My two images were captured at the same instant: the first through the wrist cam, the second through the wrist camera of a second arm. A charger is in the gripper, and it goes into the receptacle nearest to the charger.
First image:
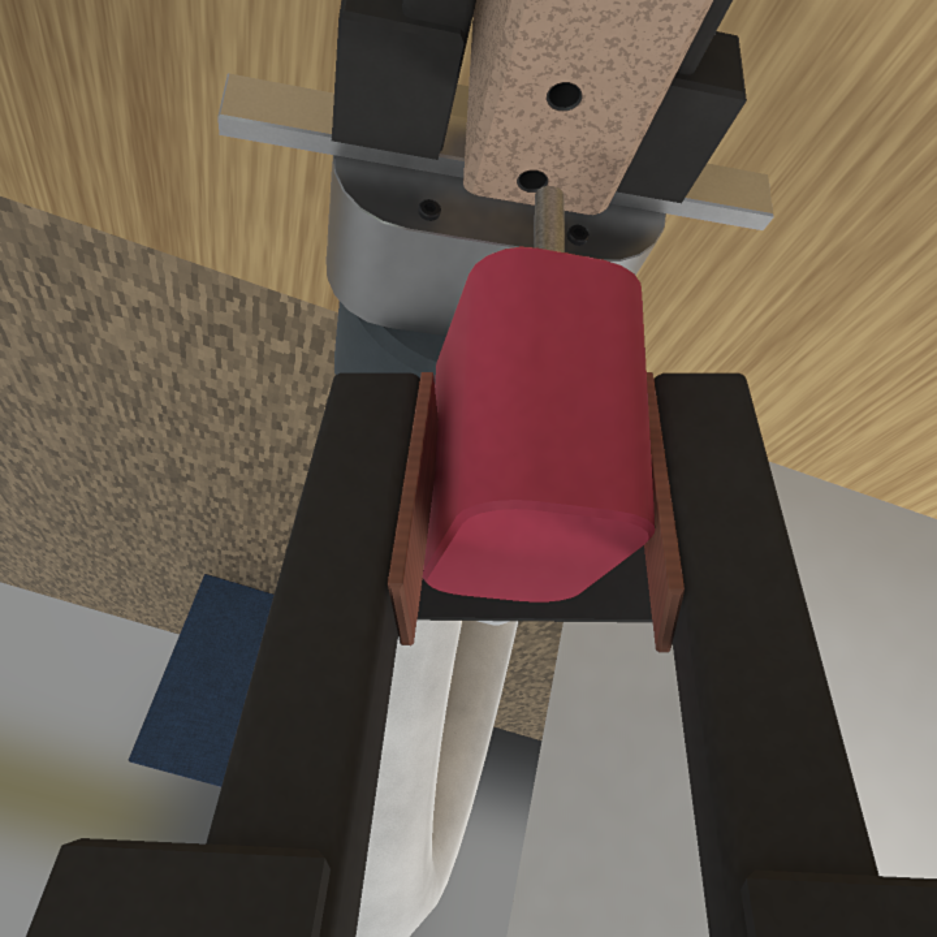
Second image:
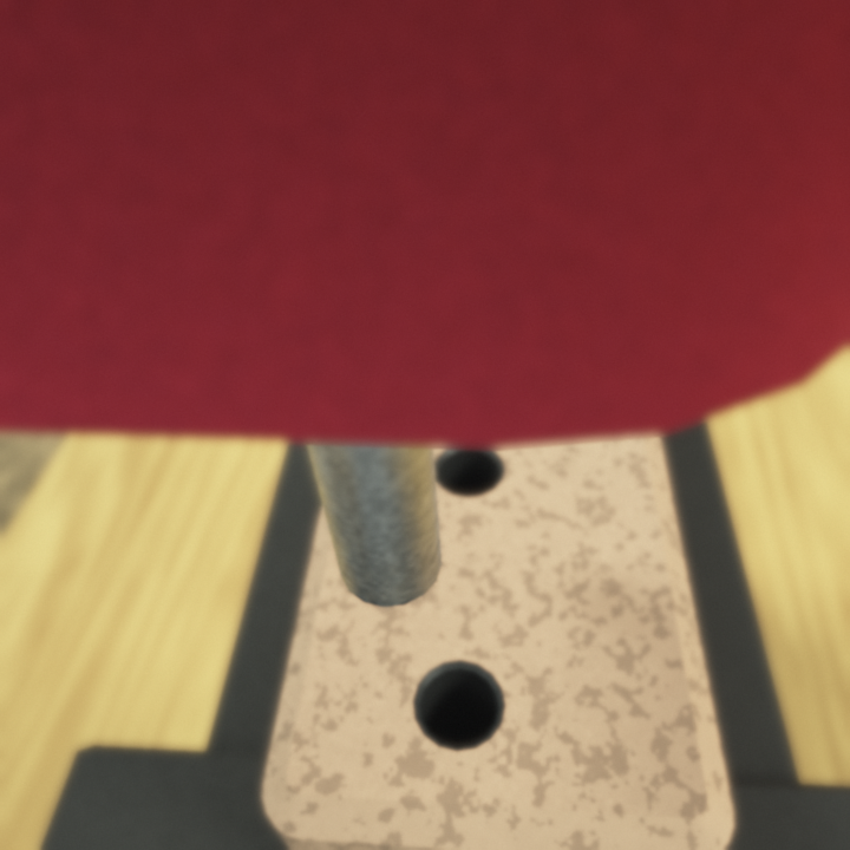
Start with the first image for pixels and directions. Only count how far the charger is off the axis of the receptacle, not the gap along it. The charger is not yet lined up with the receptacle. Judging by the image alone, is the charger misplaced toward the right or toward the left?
Toward the left

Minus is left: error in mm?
-2.5 mm

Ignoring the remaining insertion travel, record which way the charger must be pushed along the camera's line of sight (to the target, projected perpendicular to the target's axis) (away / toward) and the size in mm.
Toward, 1.4 mm

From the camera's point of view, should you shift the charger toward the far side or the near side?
The near side

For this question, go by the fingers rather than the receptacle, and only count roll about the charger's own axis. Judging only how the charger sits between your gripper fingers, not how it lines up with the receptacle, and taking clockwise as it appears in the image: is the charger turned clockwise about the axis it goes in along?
Yes

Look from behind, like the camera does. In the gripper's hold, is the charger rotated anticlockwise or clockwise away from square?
It's rotated clockwise by 16.5 degrees.
